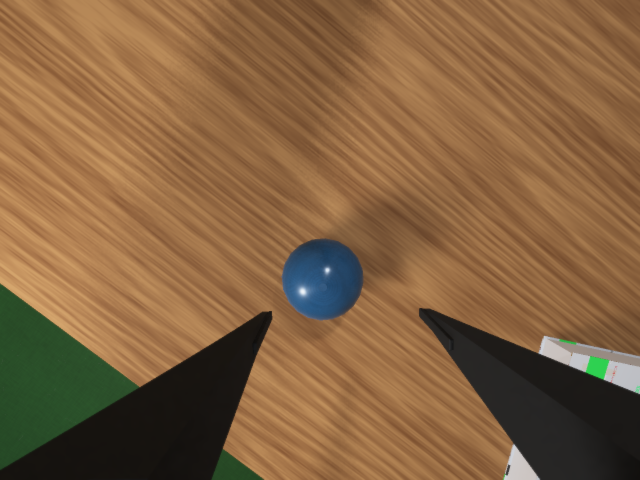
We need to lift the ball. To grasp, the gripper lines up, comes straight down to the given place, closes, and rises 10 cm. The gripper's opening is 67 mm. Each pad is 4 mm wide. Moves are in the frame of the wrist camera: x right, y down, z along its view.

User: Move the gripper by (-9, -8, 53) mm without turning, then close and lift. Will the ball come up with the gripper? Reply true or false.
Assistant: false

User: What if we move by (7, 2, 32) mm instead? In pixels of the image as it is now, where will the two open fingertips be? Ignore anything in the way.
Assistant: (292, 306) and (415, 304)

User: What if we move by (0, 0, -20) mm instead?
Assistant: (266, 325) and (431, 321)

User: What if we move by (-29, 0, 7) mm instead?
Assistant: (213, 312) and (354, 309)

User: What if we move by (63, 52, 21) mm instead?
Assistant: (401, 408) and (532, 406)
